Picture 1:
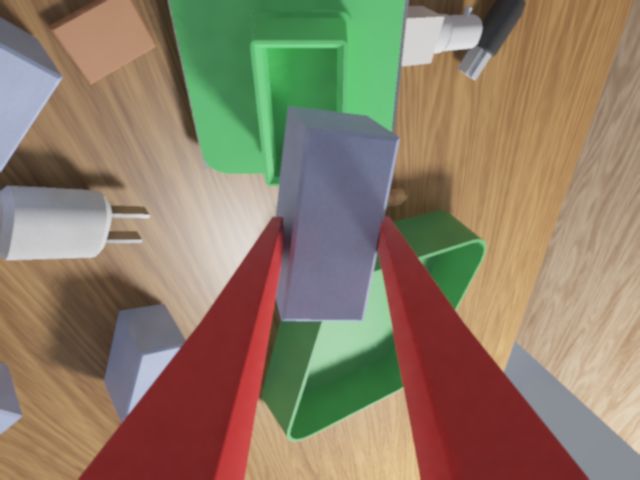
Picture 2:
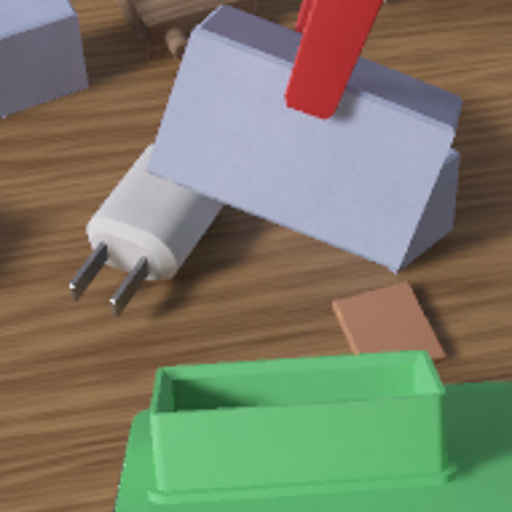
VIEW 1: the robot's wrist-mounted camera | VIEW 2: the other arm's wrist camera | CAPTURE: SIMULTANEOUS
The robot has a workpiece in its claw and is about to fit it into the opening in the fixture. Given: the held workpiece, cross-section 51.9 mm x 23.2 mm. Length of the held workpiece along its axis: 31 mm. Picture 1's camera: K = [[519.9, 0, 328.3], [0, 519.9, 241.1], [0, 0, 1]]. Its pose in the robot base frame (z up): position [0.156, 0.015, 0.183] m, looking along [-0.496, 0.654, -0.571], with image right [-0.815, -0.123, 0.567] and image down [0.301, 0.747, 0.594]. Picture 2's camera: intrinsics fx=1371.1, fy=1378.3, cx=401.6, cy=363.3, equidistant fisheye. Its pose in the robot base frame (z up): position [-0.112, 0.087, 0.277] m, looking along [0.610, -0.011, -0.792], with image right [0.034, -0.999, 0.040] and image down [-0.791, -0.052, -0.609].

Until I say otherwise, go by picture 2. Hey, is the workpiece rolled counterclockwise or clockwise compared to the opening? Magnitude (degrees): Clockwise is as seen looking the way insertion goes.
Clockwise, 10.9°
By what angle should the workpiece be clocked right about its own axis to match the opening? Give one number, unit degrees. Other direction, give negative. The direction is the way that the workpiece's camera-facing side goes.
10.9
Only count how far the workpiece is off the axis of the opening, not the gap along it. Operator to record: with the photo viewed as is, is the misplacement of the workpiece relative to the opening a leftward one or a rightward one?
Leftward
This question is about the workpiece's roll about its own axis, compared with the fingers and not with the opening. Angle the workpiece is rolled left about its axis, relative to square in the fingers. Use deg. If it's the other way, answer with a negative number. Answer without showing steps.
8.5
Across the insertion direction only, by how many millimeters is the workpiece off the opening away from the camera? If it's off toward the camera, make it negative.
-5.3 mm
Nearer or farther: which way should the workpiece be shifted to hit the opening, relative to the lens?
Farther
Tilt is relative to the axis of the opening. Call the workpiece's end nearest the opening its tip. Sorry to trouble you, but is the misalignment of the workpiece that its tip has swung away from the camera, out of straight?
Yes
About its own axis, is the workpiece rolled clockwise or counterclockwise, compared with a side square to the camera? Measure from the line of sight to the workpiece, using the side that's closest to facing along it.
Clockwise
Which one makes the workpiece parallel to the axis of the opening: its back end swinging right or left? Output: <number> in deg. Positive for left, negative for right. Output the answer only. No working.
21.6
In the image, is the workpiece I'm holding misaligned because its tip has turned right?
No
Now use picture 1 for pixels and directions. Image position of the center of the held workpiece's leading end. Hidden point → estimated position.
x=315, y=195
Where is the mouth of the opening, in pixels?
x=302, y=121
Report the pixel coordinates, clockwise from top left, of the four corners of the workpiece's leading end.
x=290, y=109, x=362, y=117, x=336, y=270, x=272, y=267
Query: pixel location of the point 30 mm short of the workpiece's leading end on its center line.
x=337, y=234
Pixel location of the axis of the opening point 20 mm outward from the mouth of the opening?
x=300, y=155
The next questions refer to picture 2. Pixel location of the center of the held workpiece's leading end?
x=281, y=202
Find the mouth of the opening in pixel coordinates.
x=295, y=380
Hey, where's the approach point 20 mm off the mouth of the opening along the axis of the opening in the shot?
x=289, y=287
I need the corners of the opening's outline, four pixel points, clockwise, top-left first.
x=171, y=370, x=413, y=354, x=428, y=391, x=166, y=408
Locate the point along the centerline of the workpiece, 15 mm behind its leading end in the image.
x=306, y=135
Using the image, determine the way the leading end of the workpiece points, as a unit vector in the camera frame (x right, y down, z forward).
[-0.36, 0.82, 0.45]
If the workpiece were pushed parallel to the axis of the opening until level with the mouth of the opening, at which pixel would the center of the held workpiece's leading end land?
x=291, y=389
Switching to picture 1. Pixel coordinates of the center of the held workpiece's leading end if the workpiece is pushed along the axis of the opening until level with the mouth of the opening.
x=317, y=124
